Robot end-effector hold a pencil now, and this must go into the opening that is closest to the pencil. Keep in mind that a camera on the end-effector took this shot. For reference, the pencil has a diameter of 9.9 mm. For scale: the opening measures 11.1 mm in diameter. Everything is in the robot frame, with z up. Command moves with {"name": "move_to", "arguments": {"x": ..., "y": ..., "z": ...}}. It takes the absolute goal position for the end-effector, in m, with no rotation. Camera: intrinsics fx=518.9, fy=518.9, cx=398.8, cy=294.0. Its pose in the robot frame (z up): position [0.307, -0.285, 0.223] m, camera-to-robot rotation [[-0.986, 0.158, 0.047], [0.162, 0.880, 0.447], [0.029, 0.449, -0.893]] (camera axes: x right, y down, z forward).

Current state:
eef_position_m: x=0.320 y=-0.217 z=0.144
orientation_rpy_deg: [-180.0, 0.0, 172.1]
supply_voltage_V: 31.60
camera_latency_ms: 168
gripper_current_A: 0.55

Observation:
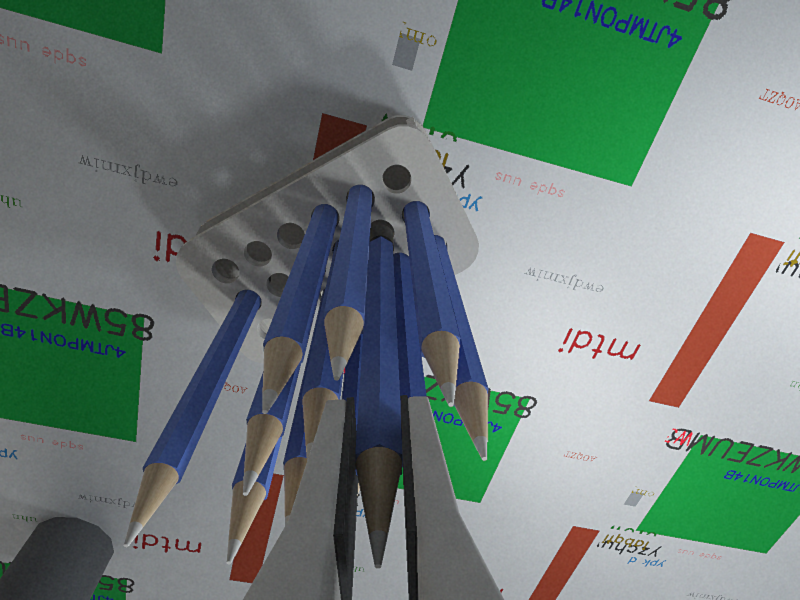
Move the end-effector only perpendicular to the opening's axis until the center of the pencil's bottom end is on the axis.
{"name": "move_to", "arguments": {"x": 0.320, "y": -0.217, "z": 0.144}}
